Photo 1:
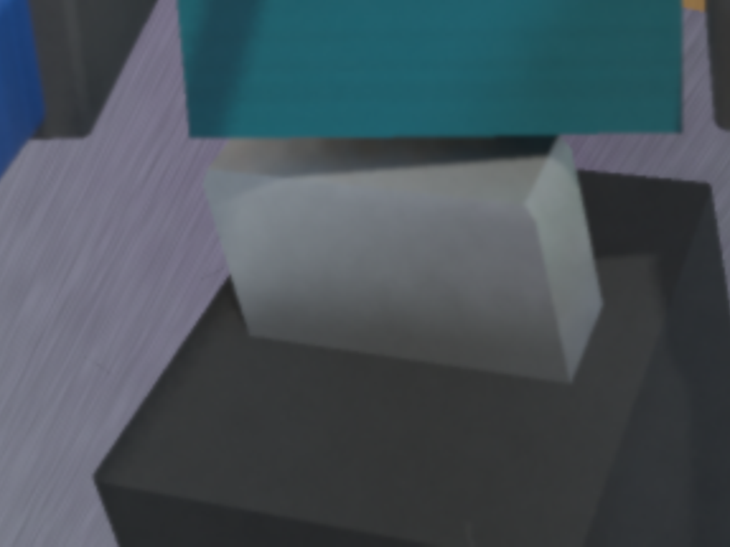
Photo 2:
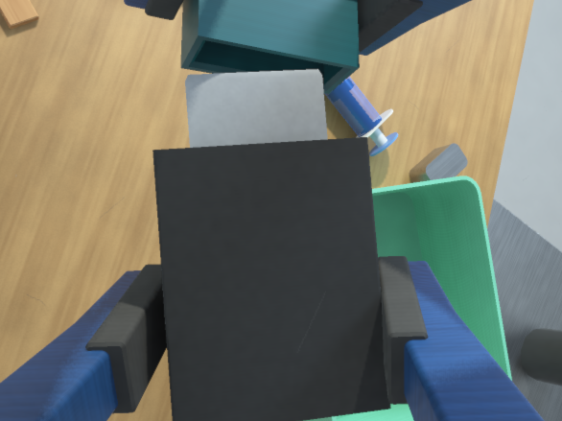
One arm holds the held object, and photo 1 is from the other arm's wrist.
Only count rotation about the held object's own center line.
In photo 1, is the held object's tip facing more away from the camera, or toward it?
toward

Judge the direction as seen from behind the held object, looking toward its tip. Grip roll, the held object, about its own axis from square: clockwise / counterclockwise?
clockwise

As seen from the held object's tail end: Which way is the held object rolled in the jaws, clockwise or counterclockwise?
clockwise
